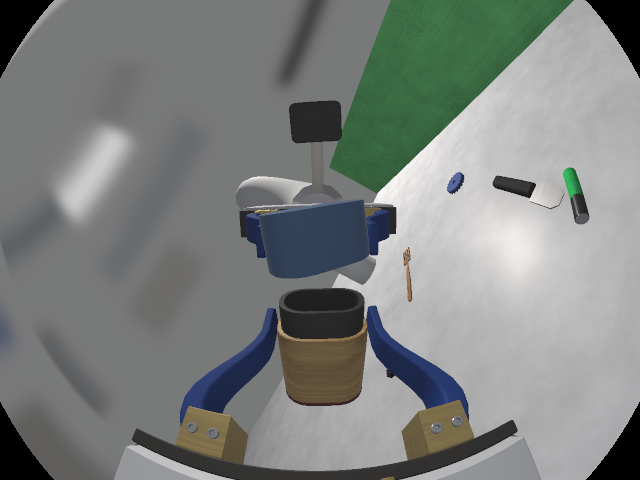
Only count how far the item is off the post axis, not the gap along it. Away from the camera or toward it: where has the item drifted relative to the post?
Toward it

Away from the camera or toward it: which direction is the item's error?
Toward the camera.

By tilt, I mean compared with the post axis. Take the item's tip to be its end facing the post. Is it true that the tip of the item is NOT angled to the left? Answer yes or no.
yes
